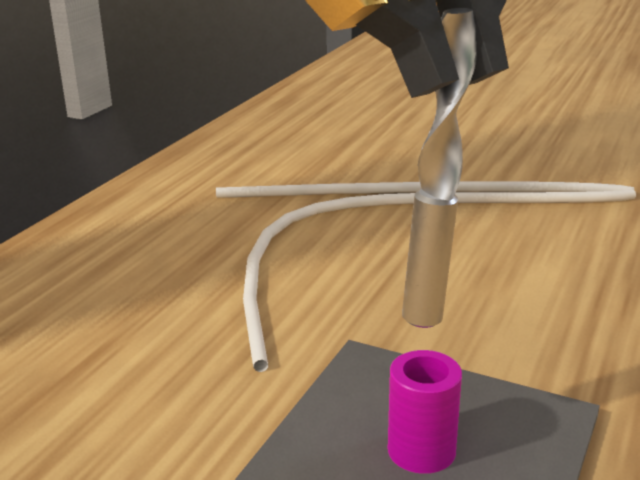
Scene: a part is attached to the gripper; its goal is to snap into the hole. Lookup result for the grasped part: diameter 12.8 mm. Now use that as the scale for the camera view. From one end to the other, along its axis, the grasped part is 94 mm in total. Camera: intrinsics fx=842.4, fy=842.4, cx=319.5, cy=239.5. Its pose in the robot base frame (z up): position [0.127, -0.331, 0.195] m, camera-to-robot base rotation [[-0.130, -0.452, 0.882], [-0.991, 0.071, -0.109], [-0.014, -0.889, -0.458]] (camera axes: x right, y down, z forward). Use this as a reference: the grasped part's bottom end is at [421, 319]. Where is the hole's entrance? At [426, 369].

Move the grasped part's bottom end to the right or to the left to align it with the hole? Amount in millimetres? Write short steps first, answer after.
Bottom at [421, 319], hole at [426, 369]
Gap along the axis ≈ 14.8 mm
Pushed straight in, it lands at [419, 358]
Its miss has a component of 6.6 px to the left
Scale that way ≈ 3.19 px/mm
Offset = 6.6 / 3.19 = 2.1 mm
Answer: Right, 2.1 mm
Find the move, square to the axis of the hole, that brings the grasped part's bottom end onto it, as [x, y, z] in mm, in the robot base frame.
[-6.1, -0.5, 0.0]
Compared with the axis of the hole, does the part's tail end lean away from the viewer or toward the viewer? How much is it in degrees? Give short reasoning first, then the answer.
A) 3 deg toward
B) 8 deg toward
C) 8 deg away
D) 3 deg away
If it were straight, the part would be seen about 58° from end-on
It's seen about 61° from end-on
Its tail end leans 61 - 58 = 3° away from the viewer, so its bottom points toward the viewer
Answer: D
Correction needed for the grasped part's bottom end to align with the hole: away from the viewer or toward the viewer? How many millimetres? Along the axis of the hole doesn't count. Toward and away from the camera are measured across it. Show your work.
Bottom at [421, 319], hole at [426, 369]
Gap along the axis ≈ 14.8 mm
Pushed straight in, it lands at [419, 358]
Its miss has a component of 10.7 px away from the viewer
Scale that way ≈ 1.85 px/mm
Offset = 10.7 / 1.85 = 5.8 mm
Answer: Toward, 5.8 mm
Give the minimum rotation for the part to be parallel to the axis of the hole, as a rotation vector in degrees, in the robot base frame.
[-4, -2, 0]
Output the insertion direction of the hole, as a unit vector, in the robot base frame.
[0.00, 0.00, -1.00]
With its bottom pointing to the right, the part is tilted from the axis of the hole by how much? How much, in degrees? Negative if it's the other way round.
-3
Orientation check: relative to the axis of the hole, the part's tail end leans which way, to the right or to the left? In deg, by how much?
Right, 3 deg
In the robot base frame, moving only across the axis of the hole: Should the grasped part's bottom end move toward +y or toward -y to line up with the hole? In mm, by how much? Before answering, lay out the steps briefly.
Move to the right ≈ 2.1 mm, along [-0.27, -0.96, 0.00]
Move away from the viewer ≈ -5.8 mm, along [0.96, -0.27, 0.00]
y: 2.1 × -0.96 + -5.8 × -0.27 = -0.4 mm
Answer: -y, 0.4 mm
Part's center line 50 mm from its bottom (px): [439, 168]
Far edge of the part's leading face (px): [422, 311]
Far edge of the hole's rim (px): [426, 356]
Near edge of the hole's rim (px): [425, 383]
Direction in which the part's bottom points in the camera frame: [-0.05, 0.91, 0.42]
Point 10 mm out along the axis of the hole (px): [427, 343]
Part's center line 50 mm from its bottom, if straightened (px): [429, 170]
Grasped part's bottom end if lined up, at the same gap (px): [428, 330]
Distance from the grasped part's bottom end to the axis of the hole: 6.2 mm
